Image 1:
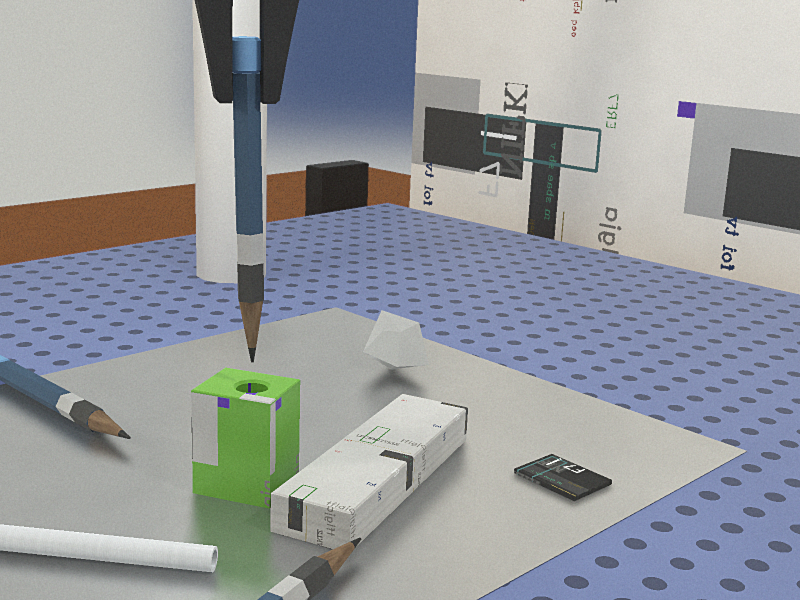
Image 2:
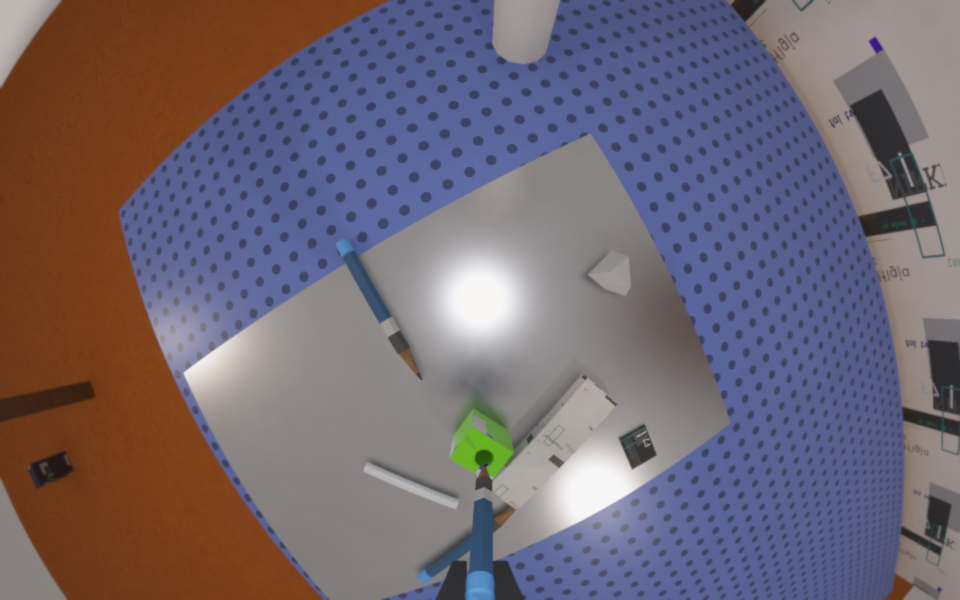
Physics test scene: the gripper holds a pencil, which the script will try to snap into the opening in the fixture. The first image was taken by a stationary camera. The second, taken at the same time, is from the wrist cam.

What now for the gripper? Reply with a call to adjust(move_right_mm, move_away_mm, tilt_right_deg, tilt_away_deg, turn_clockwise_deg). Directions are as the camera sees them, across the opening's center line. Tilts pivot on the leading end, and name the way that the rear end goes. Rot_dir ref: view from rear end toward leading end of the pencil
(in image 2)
adjust(-0.1, -0.1, 1, -1, 0)
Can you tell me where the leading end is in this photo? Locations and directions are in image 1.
(252, 362)
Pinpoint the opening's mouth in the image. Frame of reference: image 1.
(252, 386)
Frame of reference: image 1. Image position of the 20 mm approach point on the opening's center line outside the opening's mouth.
(252, 336)
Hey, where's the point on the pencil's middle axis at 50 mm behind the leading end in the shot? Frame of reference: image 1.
(249, 233)
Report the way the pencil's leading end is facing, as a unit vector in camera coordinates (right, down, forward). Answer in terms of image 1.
[-0.02, 0.95, 0.30]
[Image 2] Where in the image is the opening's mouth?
(484, 458)
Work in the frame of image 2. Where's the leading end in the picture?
(484, 465)
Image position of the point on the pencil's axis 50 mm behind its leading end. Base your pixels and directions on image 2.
(483, 505)
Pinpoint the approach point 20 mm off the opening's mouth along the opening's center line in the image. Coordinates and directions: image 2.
(484, 471)
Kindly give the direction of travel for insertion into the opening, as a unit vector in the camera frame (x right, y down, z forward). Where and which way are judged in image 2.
[0.00, 0.00, 1.00]
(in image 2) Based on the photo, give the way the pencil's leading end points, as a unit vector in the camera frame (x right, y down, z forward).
[0.02, -0.02, 1.00]
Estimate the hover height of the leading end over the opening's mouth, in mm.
9.7 mm
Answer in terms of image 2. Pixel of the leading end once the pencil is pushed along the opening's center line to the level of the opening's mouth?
(484, 458)
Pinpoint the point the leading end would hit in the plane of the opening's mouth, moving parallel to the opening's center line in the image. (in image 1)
(252, 386)
